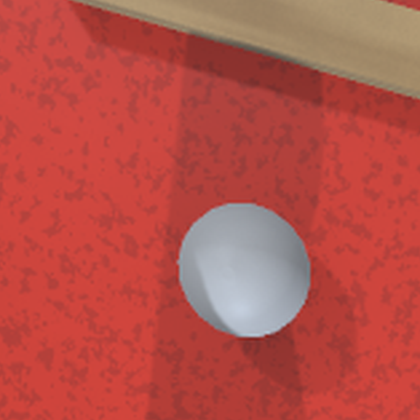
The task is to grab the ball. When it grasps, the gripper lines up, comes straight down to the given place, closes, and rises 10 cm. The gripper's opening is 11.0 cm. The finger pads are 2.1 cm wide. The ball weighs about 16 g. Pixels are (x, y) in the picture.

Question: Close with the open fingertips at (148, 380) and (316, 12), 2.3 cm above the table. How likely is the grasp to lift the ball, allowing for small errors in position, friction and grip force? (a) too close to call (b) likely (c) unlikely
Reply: a
